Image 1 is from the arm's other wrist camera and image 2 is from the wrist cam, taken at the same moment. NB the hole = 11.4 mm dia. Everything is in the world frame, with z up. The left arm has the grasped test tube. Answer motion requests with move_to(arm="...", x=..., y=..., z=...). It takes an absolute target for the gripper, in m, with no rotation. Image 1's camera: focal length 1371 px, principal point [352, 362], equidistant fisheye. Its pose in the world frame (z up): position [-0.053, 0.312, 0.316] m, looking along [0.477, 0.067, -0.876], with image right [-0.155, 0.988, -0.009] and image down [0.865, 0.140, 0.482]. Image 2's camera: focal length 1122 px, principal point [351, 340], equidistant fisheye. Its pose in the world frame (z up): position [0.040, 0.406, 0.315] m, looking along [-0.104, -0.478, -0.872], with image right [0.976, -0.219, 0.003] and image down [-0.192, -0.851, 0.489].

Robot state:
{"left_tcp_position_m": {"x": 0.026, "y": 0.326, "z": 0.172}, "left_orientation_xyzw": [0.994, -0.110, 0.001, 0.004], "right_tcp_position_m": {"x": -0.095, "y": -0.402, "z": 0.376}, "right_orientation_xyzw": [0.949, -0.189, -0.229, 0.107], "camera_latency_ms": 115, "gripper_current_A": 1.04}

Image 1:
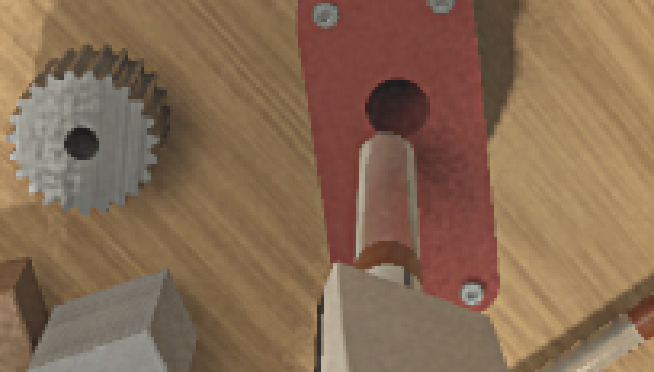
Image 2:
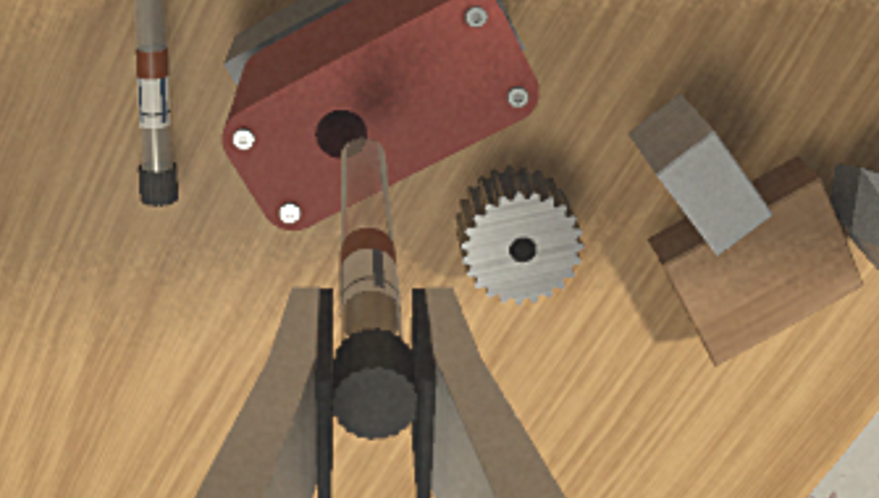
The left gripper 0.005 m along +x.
move_to(arm="left", x=0.031, y=0.326, z=0.172)
